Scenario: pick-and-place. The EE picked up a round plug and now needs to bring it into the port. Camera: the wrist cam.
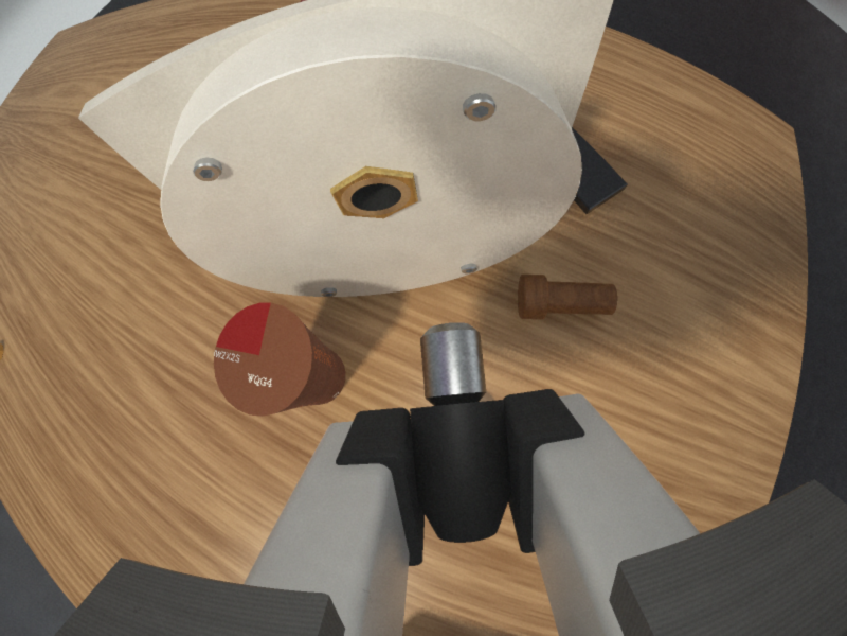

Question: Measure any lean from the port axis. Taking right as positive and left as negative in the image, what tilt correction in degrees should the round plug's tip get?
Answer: -3°

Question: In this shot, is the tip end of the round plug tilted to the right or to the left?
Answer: It's tilted to the right.

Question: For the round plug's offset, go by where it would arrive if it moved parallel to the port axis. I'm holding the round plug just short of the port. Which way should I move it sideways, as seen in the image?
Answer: Left.

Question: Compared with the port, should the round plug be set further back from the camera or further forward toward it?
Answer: Further back

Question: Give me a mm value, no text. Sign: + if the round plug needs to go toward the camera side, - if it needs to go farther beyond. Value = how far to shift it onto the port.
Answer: -6
